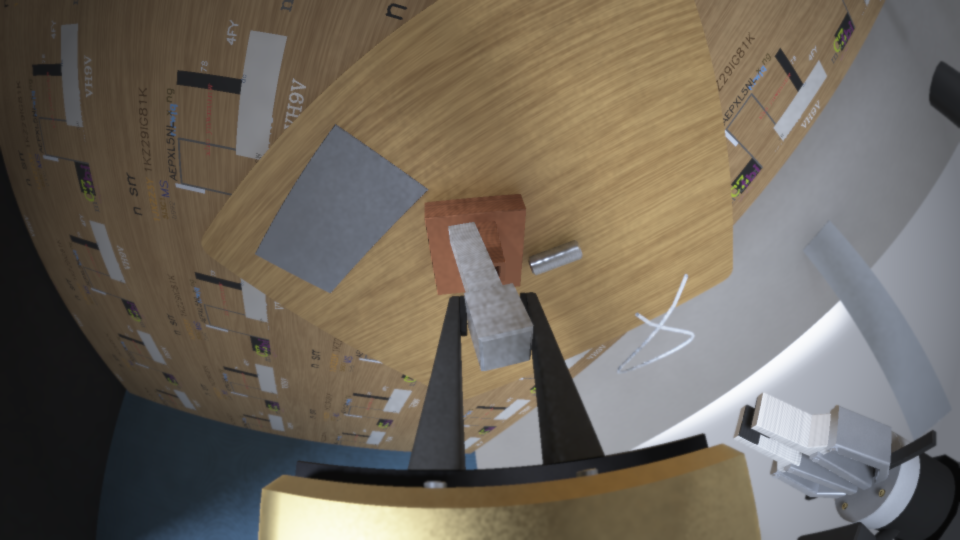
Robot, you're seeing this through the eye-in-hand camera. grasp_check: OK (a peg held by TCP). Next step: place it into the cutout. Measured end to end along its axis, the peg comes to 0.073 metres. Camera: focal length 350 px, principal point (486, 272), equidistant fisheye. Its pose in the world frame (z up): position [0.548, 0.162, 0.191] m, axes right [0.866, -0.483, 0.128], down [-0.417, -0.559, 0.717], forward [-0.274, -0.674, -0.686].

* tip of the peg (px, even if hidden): (461, 231)
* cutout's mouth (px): (488, 273)
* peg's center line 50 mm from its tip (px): (488, 302)
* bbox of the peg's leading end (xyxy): [449, 222, 473, 240]
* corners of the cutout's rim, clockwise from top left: (477, 269), (499, 266), (499, 277), (477, 280)
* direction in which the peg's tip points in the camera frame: [-0.25, -0.61, 0.76]
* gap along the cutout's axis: 7.5 mm
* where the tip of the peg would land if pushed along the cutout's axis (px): (460, 221)
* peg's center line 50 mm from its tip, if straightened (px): (472, 316)
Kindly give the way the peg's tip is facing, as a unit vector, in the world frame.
[-0.17, -0.05, -0.98]
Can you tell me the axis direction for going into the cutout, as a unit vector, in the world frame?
[0.00, 0.00, -1.00]
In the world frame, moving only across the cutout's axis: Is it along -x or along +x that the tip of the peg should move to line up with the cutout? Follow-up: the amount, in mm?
-x, 6.5 mm
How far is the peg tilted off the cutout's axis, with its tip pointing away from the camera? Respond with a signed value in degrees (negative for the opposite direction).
7
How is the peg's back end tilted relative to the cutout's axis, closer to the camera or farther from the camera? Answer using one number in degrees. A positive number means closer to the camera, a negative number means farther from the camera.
7
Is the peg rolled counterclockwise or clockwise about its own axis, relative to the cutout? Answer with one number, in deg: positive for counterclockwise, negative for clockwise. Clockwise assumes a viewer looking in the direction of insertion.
0
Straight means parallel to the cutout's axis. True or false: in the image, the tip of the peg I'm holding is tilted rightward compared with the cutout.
False
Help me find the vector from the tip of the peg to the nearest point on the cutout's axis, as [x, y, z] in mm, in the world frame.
[-6.5, -40.4, 0.0]
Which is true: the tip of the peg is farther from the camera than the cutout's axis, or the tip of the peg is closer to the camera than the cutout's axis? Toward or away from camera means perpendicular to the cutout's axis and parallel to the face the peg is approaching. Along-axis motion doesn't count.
closer
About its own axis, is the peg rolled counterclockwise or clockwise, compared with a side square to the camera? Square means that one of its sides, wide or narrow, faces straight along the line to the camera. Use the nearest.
clockwise
